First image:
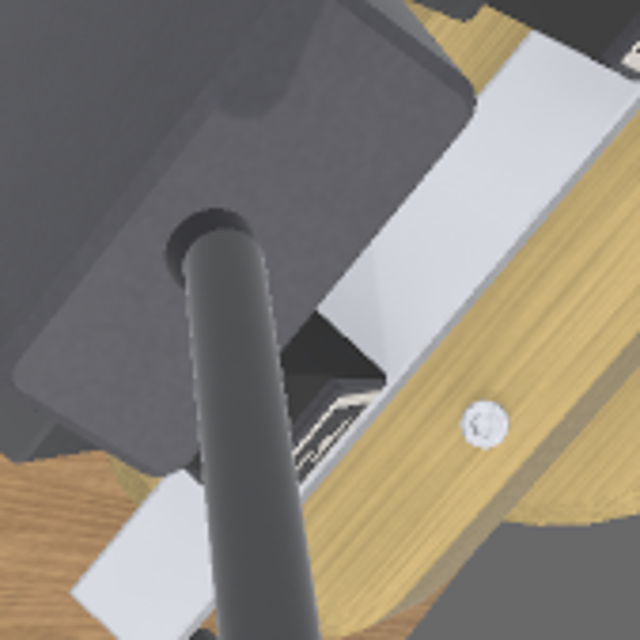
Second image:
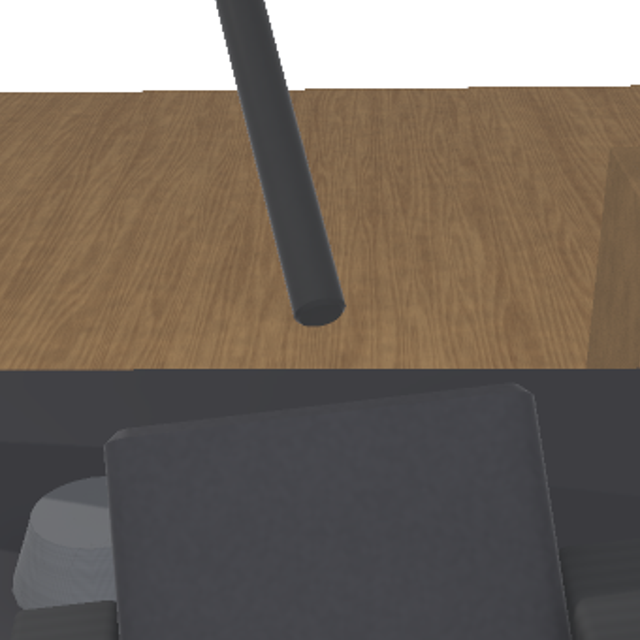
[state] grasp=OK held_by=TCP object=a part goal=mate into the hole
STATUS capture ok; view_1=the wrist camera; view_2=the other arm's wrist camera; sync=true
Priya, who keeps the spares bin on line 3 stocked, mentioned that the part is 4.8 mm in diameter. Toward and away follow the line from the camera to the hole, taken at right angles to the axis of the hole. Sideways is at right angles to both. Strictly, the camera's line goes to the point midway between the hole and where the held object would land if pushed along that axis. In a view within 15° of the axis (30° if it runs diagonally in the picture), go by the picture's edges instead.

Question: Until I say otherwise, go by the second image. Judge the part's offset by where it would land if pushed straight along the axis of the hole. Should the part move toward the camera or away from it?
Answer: toward
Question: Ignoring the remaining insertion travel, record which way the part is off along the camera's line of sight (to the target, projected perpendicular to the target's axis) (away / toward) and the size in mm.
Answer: Away, 4.7 mm
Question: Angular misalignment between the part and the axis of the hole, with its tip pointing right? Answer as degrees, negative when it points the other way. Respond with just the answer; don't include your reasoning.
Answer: 7
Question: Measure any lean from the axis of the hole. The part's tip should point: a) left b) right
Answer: a
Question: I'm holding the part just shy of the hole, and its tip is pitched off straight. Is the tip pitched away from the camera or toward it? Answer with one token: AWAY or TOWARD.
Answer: TOWARD
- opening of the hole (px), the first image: (211, 252)
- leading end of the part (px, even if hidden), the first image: (224, 262)
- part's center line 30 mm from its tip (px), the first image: (256, 533)
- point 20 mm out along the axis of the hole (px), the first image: (286, 397)
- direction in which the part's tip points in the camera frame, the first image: [-0.05, -0.57, 0.82]
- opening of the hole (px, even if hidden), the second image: (303, 433)
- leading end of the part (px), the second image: (321, 315)
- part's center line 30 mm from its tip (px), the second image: (252, 49)
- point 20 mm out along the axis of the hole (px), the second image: (278, 215)
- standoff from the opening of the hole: 12.0 mm
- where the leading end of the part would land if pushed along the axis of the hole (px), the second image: (336, 443)
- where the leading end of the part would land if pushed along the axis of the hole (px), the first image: (181, 182)
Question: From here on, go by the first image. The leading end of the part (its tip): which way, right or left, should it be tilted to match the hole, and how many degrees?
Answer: Left, 9°
